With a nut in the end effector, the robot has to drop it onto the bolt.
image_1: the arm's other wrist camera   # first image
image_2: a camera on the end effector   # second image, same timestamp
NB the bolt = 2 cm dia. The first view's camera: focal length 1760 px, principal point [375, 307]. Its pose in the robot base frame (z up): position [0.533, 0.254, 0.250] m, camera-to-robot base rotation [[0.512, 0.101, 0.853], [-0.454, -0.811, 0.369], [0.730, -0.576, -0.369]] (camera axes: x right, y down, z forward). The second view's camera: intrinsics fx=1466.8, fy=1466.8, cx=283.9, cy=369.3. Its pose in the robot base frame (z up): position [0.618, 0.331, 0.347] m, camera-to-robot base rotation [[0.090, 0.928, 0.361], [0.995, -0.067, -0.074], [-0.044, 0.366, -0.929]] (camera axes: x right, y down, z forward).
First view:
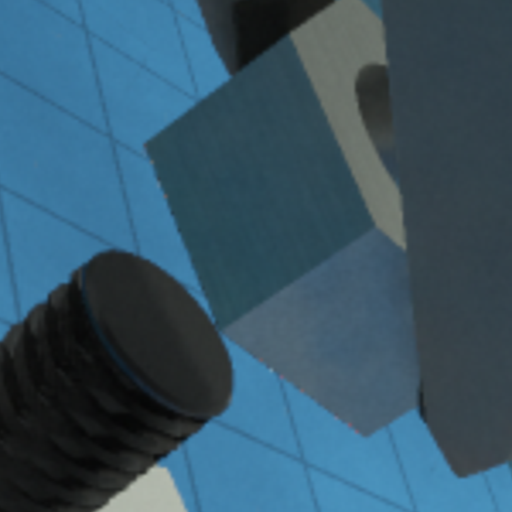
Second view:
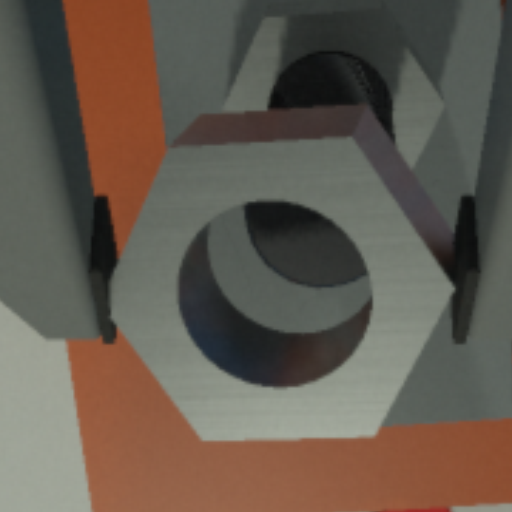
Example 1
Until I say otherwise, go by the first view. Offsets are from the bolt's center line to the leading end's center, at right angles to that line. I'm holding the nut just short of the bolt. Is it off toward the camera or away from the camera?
It's off toward the camera.

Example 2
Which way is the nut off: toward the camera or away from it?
Toward the camera, 1 mm.

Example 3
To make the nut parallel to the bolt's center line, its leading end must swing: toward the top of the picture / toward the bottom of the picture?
down

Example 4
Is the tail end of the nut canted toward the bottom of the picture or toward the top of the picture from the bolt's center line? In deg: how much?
down, 5°

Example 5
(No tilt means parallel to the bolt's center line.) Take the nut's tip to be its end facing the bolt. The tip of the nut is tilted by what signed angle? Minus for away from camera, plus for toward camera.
-3°

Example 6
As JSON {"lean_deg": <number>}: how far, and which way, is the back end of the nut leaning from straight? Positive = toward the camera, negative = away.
{"lean_deg": 3}

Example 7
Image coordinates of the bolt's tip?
[165, 327]

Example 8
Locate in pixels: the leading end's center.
[286, 259]

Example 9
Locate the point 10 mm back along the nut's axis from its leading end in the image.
[370, 202]

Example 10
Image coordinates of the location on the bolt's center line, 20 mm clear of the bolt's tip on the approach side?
[316, 202]

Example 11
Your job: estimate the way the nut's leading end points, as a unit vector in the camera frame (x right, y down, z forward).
[-0.76, 0.50, 0.41]

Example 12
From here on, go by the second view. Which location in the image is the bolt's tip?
[322, 214]

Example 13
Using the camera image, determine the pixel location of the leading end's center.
[295, 249]

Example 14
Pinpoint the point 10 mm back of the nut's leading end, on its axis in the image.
[283, 275]

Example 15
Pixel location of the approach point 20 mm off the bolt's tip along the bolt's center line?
[318, 263]

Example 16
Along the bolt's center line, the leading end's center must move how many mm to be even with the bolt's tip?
15 mm

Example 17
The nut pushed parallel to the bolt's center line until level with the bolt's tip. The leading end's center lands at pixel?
[300, 214]

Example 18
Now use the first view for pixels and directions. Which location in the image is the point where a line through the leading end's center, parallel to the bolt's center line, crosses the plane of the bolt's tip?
[175, 351]

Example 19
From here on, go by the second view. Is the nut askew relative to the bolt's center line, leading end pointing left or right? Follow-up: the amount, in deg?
right, 6°

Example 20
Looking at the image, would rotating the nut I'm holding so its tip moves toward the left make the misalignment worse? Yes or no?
No
